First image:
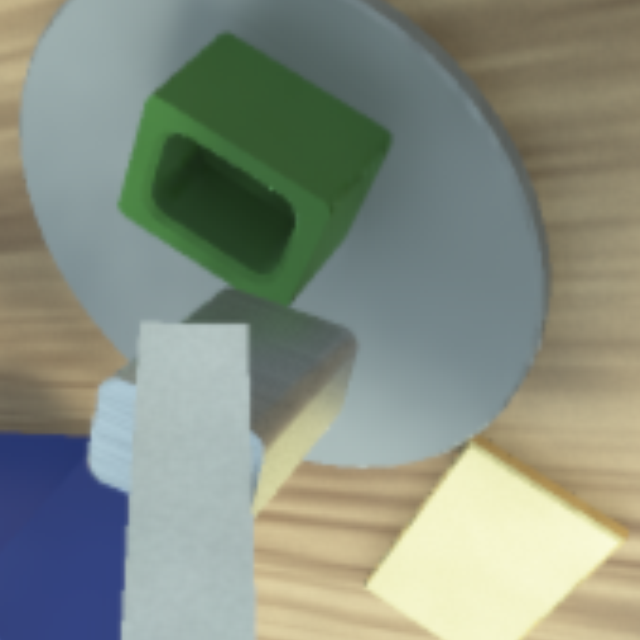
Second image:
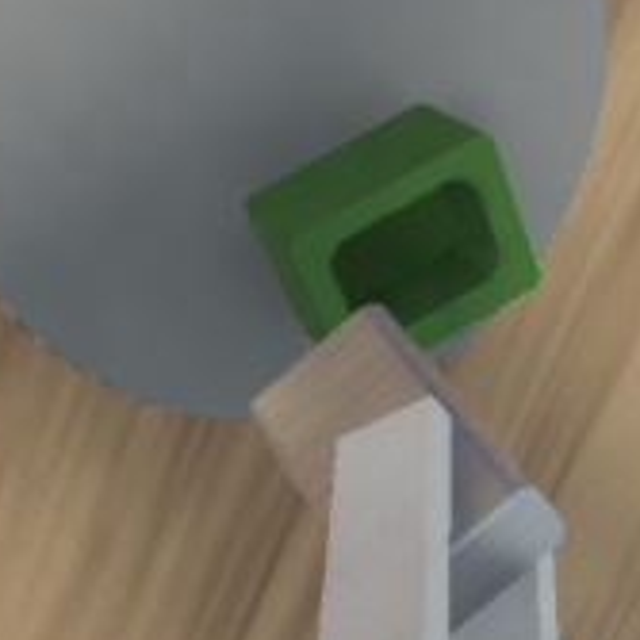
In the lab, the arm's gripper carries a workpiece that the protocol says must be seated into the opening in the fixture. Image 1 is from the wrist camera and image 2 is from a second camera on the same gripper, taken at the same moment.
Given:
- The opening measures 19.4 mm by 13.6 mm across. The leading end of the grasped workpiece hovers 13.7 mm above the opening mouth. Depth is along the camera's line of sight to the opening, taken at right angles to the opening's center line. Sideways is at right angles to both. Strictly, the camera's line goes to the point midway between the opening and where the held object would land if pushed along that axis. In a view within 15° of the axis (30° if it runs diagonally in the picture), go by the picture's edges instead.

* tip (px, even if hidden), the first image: x=279, y=352
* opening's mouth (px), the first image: x=217, y=209
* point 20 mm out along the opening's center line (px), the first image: x=129, y=301
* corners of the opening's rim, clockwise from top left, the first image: x=165, y=128, x=299, y=212, x=266, y=286, x=142, y=206
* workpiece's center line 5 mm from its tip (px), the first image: x=263, y=368
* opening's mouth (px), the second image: x=421, y=263
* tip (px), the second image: x=332, y=378
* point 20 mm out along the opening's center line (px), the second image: x=499, y=321
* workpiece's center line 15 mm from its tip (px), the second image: x=403, y=471
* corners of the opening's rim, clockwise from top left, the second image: x=325, y=253, x=473, y=171, x=510, y=272, x=370, y=352
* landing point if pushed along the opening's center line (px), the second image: x=290, y=333
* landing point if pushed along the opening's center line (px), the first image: x=332, y=286
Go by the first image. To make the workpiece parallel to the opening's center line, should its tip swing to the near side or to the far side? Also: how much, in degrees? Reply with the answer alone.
18.9° to the near side
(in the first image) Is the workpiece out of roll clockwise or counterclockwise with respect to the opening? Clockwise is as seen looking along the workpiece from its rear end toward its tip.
counterclockwise
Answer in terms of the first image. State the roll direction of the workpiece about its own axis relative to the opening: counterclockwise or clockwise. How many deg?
15.2° counterclockwise
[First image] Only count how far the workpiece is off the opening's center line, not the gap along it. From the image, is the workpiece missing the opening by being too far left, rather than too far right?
No
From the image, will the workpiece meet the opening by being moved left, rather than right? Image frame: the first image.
Yes
